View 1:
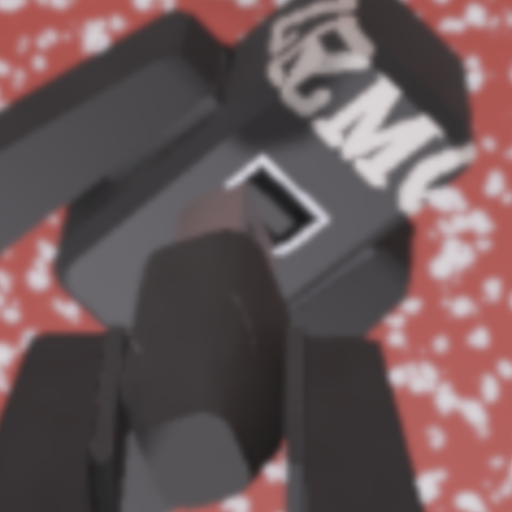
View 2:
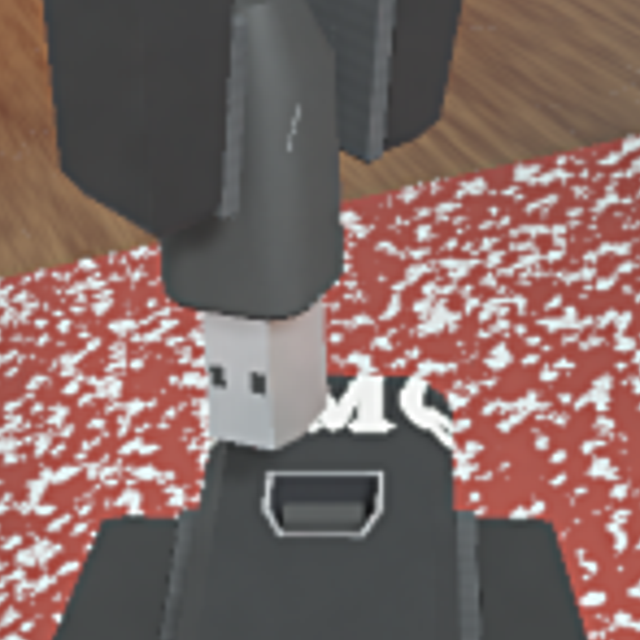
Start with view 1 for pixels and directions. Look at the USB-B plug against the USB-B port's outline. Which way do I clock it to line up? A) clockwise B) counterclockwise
B
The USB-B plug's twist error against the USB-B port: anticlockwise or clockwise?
The twist error is clockwise.
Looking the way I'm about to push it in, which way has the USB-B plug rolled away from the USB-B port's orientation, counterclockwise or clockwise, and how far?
Clockwise, 23°.
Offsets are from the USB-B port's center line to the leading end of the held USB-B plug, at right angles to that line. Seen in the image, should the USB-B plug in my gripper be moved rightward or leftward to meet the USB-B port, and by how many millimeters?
Rightward, 3.6 mm
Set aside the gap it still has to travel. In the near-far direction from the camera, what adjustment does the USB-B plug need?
Move it farther from the camera.
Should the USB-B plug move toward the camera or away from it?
away
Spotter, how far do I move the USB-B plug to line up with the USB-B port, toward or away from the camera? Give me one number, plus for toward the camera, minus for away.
-2.9 mm
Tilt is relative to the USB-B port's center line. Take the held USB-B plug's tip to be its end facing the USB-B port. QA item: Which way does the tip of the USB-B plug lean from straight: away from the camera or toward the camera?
The tip leans 4° away from the camera.
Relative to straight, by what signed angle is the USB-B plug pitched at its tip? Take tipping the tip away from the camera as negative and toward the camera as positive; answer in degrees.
-4°
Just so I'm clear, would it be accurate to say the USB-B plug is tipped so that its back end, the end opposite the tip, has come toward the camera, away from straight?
Yes
